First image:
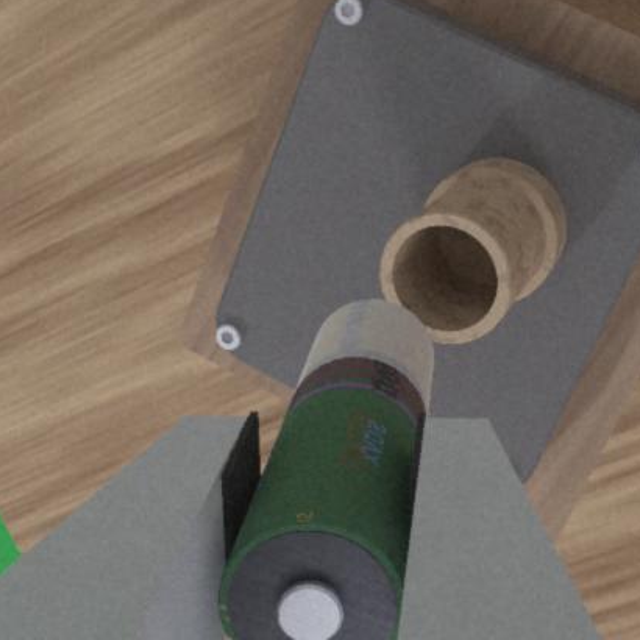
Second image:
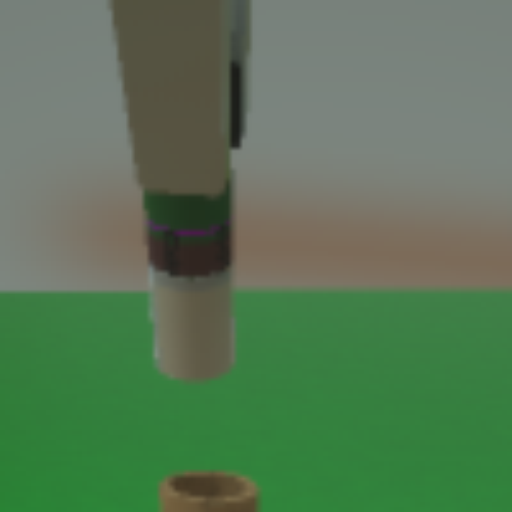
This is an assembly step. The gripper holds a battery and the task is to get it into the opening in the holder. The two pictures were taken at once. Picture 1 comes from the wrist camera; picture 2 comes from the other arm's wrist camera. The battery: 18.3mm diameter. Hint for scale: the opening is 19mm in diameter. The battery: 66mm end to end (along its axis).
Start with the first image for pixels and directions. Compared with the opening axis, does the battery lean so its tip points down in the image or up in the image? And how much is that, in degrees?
0.9° up
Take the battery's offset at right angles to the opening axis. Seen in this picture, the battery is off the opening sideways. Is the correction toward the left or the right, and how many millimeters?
Toward the right, 2.9 mm
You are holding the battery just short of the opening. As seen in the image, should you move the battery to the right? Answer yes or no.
Yes
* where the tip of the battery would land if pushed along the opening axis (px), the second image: (193, 480)
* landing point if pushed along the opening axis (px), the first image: (428, 301)
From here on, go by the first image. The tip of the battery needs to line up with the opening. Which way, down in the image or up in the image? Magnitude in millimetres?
4.3 mm up
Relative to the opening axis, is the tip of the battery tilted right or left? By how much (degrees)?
15.0° left
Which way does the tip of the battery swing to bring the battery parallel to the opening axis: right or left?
right
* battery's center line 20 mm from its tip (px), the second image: (191, 273)
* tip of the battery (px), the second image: (195, 362)
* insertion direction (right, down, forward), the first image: [0.27, -0.21, 0.94]
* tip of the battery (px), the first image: (374, 355)
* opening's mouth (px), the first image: (444, 278)
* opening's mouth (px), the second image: (209, 485)
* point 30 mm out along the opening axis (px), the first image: (385, 337)
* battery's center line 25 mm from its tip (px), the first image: (356, 427)
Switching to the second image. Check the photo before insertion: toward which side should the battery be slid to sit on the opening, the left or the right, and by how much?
The right, 3.8 mm
